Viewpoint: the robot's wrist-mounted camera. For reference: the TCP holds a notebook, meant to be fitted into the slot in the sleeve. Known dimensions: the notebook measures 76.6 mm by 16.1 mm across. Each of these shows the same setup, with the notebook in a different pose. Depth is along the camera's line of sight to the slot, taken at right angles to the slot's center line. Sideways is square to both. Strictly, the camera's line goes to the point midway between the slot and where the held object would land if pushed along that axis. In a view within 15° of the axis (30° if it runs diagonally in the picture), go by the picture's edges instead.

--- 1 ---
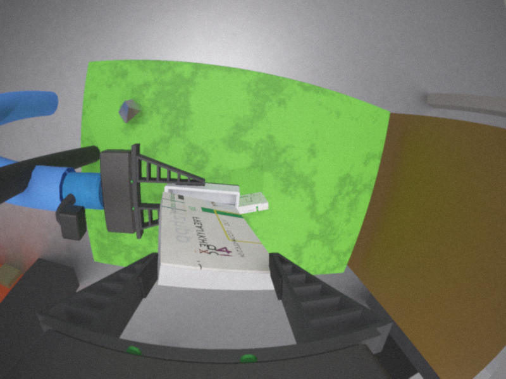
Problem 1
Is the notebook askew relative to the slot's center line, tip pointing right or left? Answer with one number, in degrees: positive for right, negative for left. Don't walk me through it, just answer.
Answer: -16

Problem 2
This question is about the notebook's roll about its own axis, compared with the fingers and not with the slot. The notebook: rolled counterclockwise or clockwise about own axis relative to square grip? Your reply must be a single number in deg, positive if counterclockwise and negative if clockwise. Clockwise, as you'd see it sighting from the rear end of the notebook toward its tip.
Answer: -19

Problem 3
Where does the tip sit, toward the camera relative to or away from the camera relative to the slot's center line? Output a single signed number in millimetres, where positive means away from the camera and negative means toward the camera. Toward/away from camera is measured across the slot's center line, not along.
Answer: -4.8

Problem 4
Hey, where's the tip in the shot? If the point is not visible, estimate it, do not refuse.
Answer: [197, 205]

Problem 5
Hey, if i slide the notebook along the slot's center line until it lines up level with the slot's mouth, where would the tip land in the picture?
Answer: [201, 196]

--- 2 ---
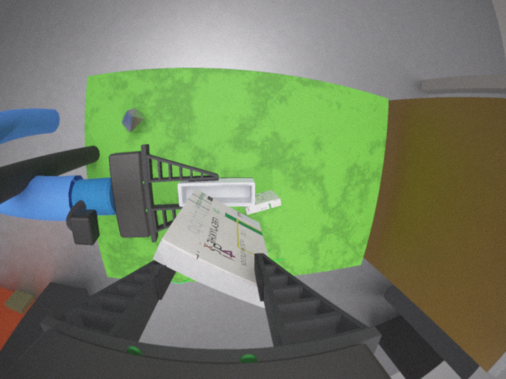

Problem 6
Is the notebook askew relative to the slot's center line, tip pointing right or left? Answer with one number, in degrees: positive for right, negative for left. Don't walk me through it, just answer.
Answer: 0

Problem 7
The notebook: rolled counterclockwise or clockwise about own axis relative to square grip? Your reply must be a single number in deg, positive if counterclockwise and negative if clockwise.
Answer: -31

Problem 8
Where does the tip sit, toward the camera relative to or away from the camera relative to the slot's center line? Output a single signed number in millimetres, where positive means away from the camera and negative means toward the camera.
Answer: 10.2

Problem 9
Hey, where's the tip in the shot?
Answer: [224, 212]

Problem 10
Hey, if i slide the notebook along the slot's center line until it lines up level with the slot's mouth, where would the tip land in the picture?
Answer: [225, 205]

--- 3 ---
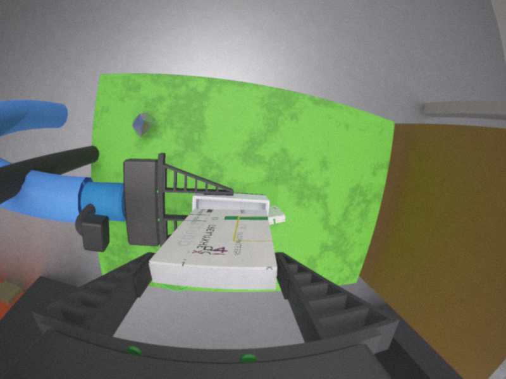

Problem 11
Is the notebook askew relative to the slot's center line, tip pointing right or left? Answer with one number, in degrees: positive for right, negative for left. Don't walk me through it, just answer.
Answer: 5

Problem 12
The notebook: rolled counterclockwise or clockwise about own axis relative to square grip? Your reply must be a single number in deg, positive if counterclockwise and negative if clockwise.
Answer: 0

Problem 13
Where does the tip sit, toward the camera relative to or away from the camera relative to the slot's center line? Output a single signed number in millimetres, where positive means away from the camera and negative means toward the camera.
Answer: 0.9

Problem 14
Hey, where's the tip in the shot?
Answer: [230, 216]

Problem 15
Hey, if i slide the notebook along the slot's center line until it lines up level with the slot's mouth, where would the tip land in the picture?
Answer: [230, 210]

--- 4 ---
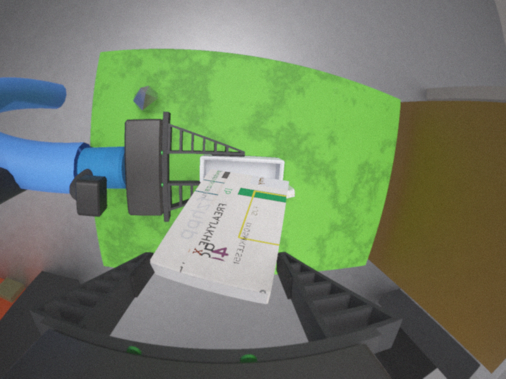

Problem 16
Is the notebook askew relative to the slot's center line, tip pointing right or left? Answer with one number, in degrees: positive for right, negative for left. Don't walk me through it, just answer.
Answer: 16

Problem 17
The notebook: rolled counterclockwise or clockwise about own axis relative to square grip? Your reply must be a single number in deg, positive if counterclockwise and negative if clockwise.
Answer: -1

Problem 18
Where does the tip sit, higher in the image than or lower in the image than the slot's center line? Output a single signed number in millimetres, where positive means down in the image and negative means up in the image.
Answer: 6.7

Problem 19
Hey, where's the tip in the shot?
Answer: [248, 181]

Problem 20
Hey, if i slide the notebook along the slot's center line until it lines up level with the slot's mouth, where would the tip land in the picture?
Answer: [247, 177]

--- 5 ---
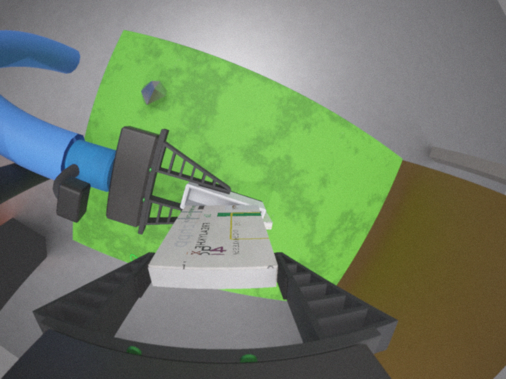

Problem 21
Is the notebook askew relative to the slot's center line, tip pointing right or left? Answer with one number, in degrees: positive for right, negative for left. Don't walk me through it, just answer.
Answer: 0

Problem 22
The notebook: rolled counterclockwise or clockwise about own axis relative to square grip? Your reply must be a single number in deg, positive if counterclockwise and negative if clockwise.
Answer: 0

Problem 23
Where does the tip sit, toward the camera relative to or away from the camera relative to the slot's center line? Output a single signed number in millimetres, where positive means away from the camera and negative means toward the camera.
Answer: 3.5

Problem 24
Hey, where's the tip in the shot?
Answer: [221, 212]

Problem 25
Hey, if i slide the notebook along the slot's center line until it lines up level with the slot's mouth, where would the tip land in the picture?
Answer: [221, 212]
